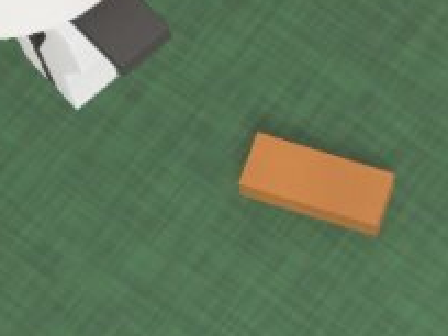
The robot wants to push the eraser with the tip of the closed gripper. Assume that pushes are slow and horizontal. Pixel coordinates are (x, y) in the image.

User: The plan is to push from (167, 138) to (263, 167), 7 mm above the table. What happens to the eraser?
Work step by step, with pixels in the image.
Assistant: In the image, it goes mostly right.
The center of mass is at (317, 184).
The push's line passes through the center of mass.
Pushing right, through the center of mass, slides it with almost no turn.
Answer: It slides along with almost no turn.
